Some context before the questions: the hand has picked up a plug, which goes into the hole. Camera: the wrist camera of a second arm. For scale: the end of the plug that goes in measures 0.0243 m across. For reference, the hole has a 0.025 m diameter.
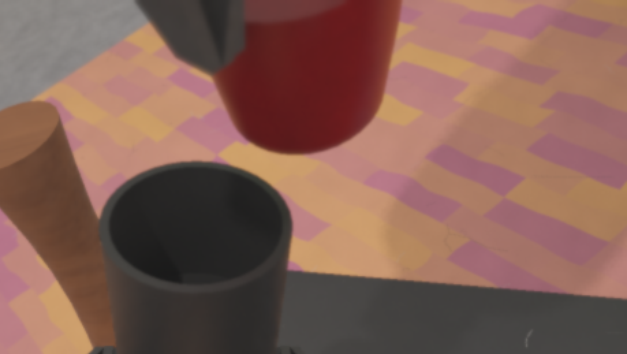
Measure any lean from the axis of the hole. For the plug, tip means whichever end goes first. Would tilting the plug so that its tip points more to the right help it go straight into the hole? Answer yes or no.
no
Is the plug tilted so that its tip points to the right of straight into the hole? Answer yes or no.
yes
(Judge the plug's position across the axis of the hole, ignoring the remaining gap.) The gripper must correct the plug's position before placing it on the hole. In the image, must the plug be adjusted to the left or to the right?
To the left
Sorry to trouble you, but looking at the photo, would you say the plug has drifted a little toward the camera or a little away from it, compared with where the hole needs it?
away
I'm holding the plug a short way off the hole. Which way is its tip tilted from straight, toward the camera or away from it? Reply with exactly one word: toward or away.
away
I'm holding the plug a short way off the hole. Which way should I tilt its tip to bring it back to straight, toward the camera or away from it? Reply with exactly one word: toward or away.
toward
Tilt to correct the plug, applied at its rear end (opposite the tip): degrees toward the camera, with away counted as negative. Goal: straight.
-14.9°
